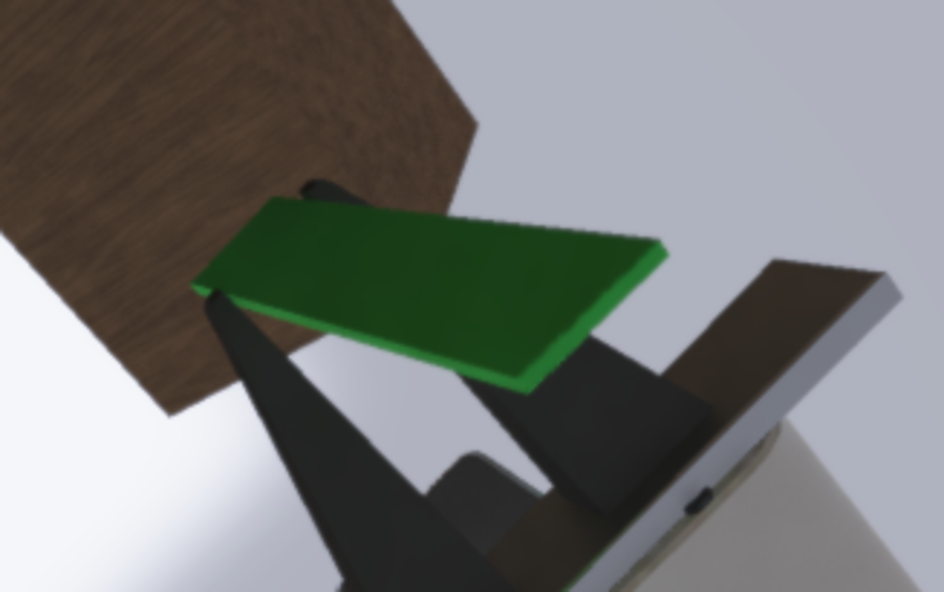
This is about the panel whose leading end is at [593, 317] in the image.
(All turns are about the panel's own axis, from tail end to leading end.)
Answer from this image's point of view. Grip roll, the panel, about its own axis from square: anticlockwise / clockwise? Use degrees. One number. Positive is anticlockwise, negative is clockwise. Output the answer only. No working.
-3
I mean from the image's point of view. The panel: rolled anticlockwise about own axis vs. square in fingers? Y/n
no
